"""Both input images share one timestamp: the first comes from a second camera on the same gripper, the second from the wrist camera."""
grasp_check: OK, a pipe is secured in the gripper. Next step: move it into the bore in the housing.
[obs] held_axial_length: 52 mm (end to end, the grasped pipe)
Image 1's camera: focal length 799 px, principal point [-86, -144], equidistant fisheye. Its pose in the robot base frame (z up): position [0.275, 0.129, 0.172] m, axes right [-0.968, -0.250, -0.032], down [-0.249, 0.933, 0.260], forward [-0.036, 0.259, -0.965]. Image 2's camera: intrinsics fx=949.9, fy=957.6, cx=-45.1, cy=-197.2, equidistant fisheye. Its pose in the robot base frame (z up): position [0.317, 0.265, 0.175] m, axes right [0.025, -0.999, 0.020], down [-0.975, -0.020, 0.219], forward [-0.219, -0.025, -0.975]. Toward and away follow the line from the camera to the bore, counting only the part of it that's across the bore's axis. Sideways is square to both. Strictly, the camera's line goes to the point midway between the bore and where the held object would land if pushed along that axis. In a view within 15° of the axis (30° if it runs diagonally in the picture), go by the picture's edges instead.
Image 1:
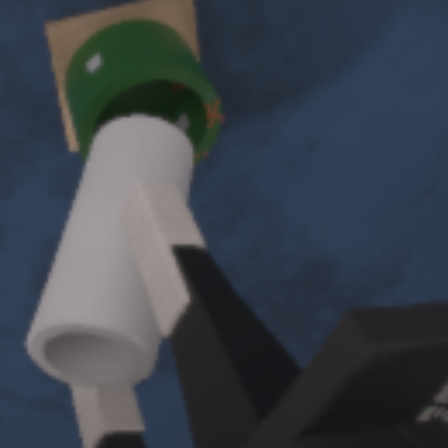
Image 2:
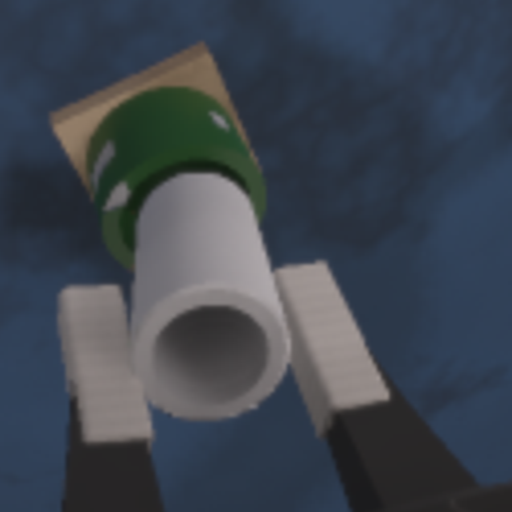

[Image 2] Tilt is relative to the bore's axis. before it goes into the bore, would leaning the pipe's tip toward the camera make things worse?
no

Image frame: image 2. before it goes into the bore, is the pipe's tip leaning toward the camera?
no

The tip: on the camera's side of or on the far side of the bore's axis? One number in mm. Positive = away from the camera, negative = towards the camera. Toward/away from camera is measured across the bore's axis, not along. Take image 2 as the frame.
-4.0

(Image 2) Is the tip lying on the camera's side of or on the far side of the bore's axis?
Camera's side

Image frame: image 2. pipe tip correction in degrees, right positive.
-5

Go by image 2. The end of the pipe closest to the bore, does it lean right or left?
It leans right.

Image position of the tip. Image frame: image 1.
[142, 154]

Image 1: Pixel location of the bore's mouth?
[151, 130]

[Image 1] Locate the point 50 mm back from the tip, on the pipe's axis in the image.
[91, 348]

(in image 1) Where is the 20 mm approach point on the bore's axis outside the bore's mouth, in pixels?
[172, 184]

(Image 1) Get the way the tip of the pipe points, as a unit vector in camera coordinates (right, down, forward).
[0.37, -0.38, 0.85]

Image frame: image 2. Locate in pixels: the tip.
[196, 227]

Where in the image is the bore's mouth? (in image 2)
[185, 214]

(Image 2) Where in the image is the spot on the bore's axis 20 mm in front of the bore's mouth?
[210, 279]

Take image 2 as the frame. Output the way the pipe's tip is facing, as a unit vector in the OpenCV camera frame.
[0.20, 0.09, 0.98]

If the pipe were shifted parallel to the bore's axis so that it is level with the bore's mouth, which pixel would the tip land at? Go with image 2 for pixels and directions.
[184, 198]

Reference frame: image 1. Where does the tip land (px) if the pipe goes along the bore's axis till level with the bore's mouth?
[133, 130]

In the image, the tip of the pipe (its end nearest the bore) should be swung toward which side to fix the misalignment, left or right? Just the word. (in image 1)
left

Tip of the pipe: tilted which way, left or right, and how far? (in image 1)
22° to the right
